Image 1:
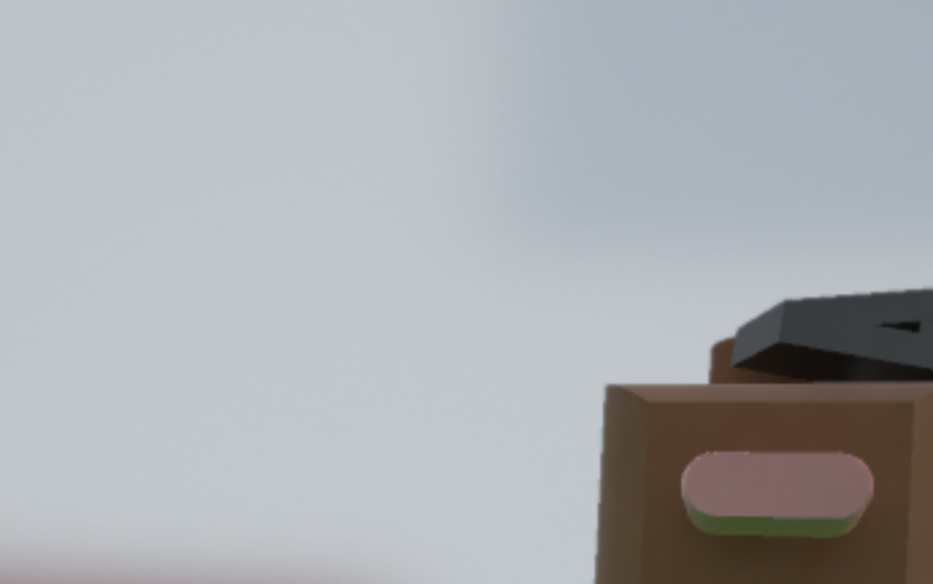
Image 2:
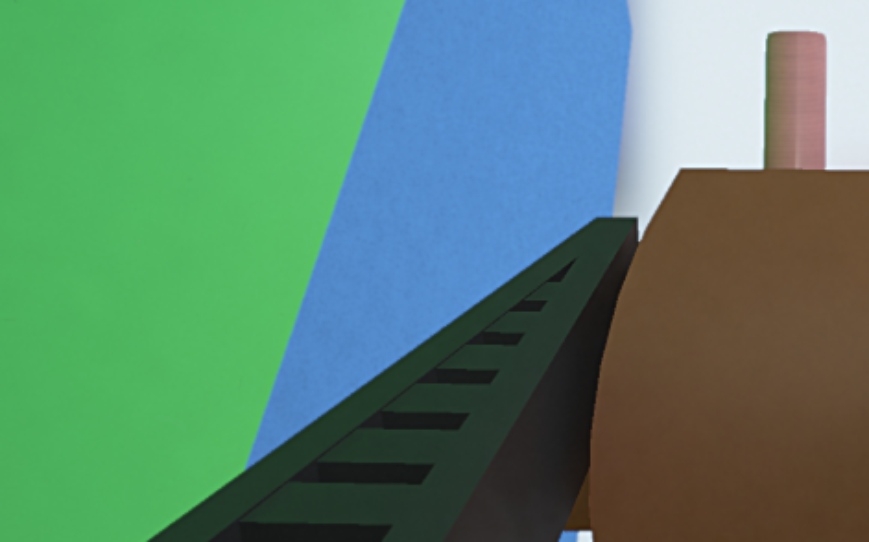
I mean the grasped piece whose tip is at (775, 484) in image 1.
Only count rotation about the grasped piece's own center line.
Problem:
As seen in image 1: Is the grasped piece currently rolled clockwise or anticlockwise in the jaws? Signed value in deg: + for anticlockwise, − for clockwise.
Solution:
6

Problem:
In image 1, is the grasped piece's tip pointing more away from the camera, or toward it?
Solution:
toward
